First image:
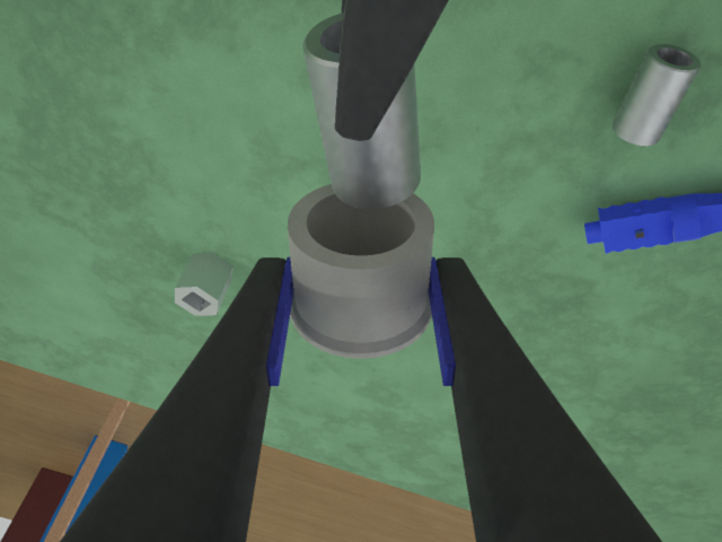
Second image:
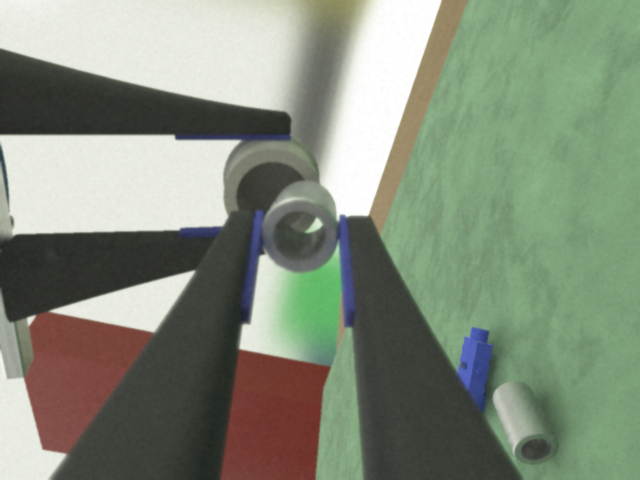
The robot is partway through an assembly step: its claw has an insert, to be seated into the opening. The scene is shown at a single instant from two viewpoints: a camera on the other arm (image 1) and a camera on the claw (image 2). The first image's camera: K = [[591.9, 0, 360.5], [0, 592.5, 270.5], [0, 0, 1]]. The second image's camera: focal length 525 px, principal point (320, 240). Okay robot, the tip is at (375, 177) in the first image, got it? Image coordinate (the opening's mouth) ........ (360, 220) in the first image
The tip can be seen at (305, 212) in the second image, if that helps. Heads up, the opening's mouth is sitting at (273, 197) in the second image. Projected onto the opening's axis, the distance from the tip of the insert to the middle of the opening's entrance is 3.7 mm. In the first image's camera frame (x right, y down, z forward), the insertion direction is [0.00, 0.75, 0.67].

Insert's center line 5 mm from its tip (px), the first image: (373, 158)
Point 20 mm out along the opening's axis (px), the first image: (360, 127)
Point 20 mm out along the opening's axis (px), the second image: (274, 219)
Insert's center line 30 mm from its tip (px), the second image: (299, 235)
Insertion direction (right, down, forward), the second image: [-0.10, -0.36, 0.93]
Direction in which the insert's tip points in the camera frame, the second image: [0.02, -0.24, 0.97]
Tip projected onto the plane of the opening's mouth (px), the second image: (304, 208)
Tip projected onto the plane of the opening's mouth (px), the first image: (375, 193)
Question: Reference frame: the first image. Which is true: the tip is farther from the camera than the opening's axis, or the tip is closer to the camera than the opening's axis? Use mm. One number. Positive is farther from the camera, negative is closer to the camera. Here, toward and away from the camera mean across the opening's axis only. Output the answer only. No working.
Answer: +9.4
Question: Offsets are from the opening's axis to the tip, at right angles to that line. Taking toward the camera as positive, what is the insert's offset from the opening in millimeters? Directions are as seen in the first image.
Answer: -9.4 mm
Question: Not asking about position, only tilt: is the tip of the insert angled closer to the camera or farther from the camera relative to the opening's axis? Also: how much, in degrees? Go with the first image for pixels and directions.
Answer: Farther, 8°
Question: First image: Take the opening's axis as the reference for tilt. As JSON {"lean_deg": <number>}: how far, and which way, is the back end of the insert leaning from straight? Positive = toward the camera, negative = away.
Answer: {"lean_deg": 8}
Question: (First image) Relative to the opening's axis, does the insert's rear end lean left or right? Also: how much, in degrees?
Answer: Left, 7°
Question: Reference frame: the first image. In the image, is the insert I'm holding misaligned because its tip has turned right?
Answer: Yes
